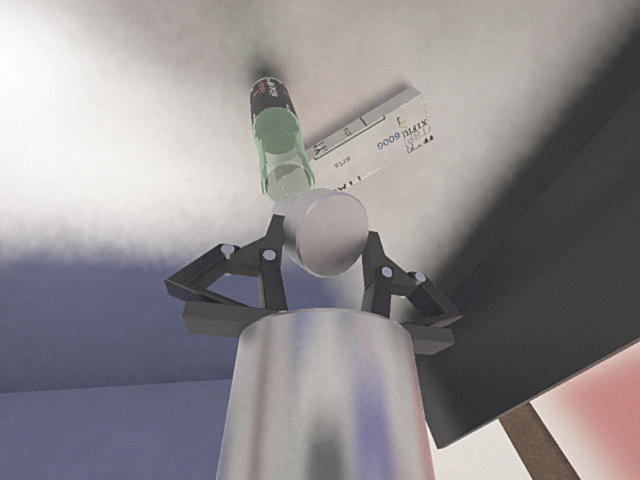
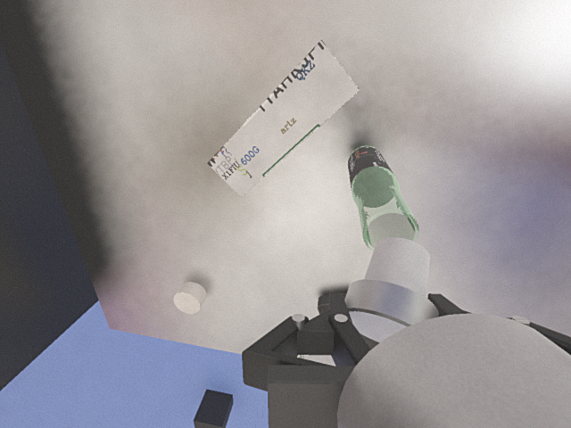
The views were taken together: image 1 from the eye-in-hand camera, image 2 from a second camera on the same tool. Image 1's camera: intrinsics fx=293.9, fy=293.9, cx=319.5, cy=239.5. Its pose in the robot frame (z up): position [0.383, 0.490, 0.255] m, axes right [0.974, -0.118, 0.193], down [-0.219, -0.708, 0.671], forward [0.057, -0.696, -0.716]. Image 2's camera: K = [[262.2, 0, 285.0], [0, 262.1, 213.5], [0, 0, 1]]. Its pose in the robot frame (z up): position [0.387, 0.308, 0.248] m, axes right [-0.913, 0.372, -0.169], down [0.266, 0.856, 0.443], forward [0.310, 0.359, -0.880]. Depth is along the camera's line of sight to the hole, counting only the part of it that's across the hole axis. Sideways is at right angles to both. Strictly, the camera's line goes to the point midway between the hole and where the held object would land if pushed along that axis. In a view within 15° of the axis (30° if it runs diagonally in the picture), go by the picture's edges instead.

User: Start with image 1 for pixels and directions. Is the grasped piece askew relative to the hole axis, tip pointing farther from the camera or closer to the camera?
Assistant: farther
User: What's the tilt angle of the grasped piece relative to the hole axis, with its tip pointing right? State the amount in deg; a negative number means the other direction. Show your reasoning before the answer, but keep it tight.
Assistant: Tip at [292, 217]
30 mm back along its center line: [323, 231]
If it were straight, that would be at [300, 258]
The difference has a component of 27.4 px right
At about 2.23 px/mm, that's 27.4 / 2.23 = 12.3 mm
Its rear end leans asin(12.3 / 30) = 24° that way, so its tip points left
Answer: -24
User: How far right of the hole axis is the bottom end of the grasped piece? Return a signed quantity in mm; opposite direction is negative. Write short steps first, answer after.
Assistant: Tip at [292, 217], hole at [288, 185]
Gap along the axis ≈ 25.2 mm
Pushed straight in, it lands at [287, 190]
Its miss has a component of 2.6 px left
Scale that way ≈ 1.72 px/mm
Offset = 2.6 / 1.72 = 1.5 mm
Answer: -1.5
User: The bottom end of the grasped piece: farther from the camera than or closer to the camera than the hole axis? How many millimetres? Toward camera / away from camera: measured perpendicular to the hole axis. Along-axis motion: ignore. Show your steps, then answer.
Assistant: Image 1: tip at [292, 217], hole at [288, 185]
Image 2: tip at [401, 252], hole at [390, 233]
Let g be the gap along the axis, d the offset away from image 1's camera, and s the offset to the right in image 1
s ≈ -1.5 mm
In image 1 it looks 16.6 mm out along the axis: 0.54 g + 0.84 d + 0.01 s = 16.6
In image 2 it looks 10.4 mm out along the axis: 0.53 g - 0.84 d - 0.07 s = 10.4
Solving: g = 25.1 mm, d = 3.6 mm
Answer: farther, 3.6 mm
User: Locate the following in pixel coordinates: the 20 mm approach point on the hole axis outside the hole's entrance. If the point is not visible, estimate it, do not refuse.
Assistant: [292, 205]
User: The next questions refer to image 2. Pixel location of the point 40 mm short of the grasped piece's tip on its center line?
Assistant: [383, 332]
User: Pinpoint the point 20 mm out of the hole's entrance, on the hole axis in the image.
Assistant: [397, 253]
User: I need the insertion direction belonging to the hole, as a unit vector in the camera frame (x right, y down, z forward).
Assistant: [0.17, -0.44, 0.88]
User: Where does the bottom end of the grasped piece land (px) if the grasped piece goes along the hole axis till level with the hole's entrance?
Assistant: [391, 227]
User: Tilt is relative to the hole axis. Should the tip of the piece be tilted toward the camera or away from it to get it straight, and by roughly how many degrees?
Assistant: Away from the camera, 18°
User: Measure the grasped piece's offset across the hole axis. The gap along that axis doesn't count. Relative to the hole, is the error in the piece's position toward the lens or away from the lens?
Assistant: Toward the lens
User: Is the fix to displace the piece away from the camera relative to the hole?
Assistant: Yes
